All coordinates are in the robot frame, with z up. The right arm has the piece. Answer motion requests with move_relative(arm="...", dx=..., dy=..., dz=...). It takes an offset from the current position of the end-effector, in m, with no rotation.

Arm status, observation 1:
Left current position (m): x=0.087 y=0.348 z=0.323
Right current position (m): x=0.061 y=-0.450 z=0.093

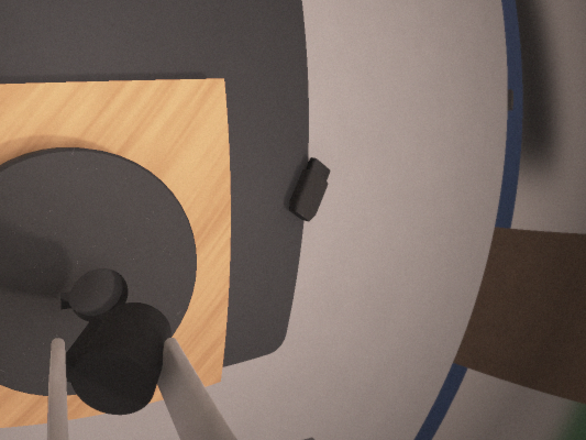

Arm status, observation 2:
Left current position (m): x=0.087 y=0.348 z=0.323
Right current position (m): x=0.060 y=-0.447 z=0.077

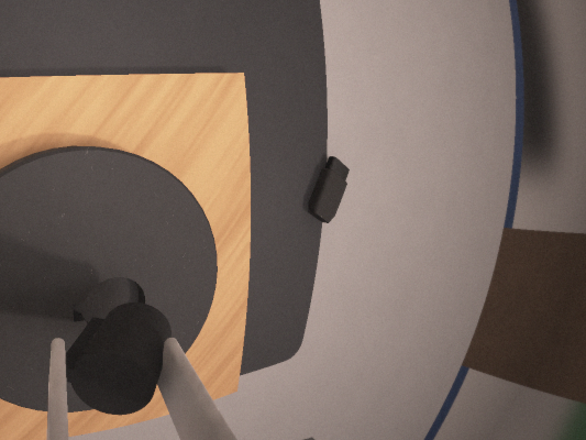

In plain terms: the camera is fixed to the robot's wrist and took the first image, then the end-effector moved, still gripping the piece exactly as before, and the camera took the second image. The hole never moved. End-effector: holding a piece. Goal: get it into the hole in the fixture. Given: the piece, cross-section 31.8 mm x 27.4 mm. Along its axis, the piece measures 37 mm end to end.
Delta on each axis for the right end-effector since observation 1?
x=-0.001 y=0.003 z=-0.016

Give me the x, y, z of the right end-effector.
x=0.060 y=-0.447 z=0.077

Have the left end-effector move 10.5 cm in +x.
move_relative(arm="left", dx=0.105, dy=0.000, dz=0.000)

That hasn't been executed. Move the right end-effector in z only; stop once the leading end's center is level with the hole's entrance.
move_relative(arm="right", dx=0.000, dy=0.000, dz=-0.026)
